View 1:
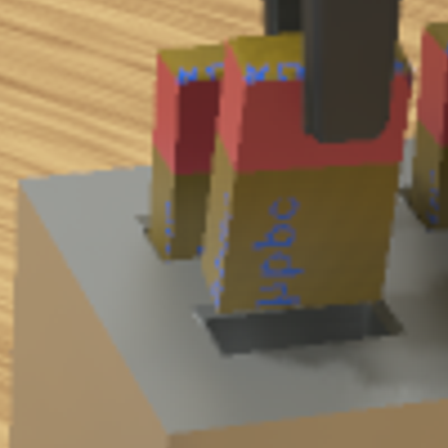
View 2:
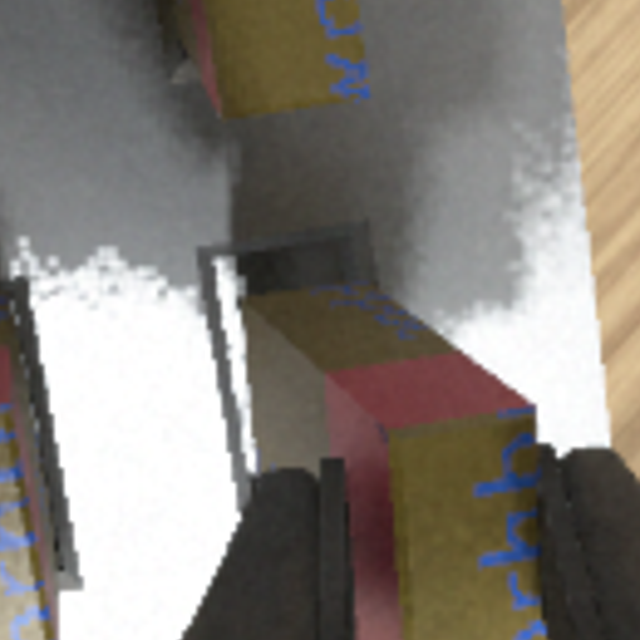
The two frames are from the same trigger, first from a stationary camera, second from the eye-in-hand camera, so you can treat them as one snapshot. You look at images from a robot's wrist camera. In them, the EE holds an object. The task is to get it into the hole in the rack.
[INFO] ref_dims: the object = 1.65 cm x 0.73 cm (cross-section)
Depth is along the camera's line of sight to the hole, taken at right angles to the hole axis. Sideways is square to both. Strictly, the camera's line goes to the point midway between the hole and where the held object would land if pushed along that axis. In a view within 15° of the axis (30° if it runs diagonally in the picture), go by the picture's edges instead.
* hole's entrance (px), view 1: (298, 320)
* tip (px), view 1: (290, 287)
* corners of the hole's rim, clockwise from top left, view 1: (202, 310), (366, 291), (394, 329), (227, 350)
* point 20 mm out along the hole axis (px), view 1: (309, 138)
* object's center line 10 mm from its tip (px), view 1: (301, 205)
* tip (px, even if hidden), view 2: (312, 426)
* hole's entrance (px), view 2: (306, 392)
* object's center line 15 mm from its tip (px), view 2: (392, 505)
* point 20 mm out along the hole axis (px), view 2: (355, 506)
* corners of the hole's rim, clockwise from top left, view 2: (215, 262), (353, 239), (392, 516), (259, 541)
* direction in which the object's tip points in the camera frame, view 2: [-0.37, -0.24, 0.90]
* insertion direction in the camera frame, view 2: [-0.22, -0.28, 0.94]
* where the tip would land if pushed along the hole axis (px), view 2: (304, 408)
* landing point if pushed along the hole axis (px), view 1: (288, 320)
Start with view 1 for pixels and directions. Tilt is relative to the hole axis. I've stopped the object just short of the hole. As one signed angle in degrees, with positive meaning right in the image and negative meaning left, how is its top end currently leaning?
3.2°
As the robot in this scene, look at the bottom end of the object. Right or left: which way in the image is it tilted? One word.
left
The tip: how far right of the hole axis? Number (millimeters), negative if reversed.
-0.9
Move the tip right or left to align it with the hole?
right
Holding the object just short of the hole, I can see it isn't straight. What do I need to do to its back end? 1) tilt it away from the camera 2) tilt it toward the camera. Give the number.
1
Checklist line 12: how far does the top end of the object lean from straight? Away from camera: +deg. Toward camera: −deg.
-8.2°
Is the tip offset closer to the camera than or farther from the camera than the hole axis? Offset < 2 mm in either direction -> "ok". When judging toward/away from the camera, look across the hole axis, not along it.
ok
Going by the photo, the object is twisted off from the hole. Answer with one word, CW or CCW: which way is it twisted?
CW
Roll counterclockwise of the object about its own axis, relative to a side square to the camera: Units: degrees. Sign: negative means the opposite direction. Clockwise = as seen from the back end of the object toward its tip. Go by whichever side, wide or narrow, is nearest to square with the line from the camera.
18.9
